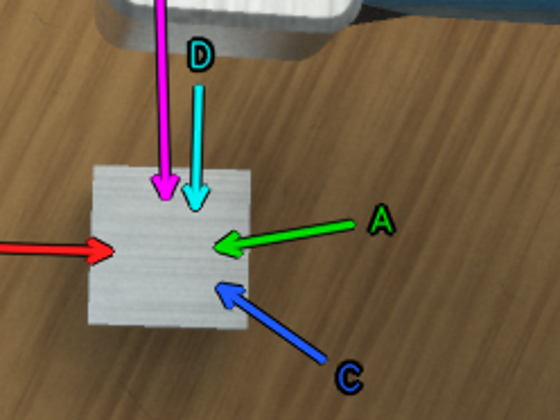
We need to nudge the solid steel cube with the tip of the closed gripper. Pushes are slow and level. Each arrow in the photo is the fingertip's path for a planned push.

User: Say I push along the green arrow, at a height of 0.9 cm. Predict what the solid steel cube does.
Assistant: It slides along with almost no turn.
